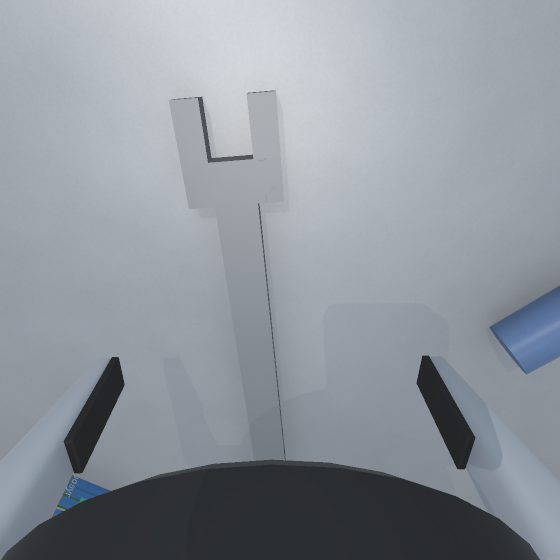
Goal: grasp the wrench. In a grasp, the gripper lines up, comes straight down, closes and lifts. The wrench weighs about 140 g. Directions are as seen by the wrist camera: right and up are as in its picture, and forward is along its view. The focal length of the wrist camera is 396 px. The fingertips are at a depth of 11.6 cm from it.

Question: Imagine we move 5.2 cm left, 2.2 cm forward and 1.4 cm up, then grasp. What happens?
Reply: A finger hits the wrench on the way in.
